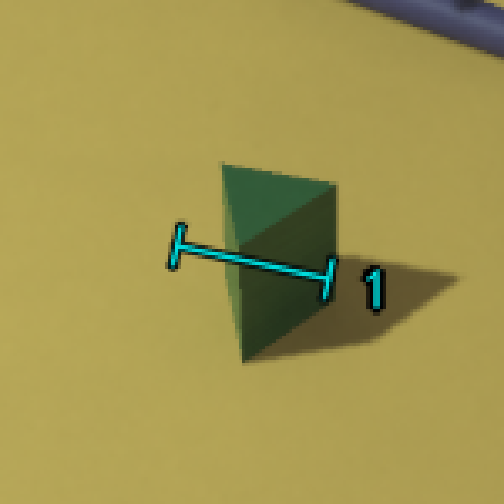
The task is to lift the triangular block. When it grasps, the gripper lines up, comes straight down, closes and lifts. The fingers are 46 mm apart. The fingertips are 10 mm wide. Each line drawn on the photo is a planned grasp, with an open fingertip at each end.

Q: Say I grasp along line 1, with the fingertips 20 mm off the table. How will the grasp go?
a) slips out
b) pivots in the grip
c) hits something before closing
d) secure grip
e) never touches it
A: d
